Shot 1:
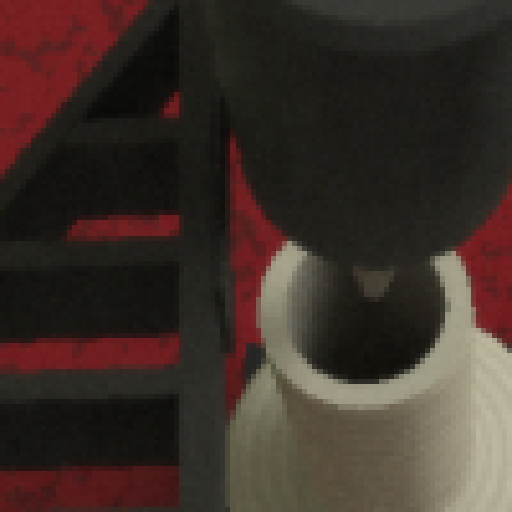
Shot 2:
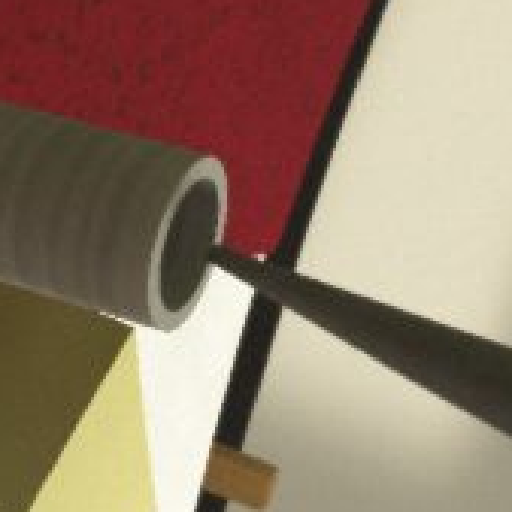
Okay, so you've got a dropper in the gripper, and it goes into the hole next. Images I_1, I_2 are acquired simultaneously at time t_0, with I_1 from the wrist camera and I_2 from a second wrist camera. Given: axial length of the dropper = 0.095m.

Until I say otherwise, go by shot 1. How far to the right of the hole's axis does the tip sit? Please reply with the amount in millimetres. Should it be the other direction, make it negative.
+1
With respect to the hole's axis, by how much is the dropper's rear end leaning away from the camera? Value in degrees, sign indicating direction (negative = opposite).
-9
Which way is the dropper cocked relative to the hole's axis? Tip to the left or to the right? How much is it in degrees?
left, 2°
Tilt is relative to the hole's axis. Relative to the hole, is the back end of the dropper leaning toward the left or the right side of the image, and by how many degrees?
Toward the right side, 2 degrees
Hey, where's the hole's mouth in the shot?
(364, 306)
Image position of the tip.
(374, 287)
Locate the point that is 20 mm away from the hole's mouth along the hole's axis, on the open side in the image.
(351, 225)
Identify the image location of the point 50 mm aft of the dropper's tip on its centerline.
(378, 134)
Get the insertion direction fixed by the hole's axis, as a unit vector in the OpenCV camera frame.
[0.11, 0.57, 0.82]
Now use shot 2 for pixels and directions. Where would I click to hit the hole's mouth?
(189, 244)
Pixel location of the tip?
(213, 252)
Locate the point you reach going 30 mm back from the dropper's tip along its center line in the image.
(449, 362)
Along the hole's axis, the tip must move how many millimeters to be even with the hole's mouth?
2 mm
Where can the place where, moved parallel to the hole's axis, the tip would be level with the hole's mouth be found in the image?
(193, 247)
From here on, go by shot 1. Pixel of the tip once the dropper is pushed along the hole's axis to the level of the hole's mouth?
(375, 296)
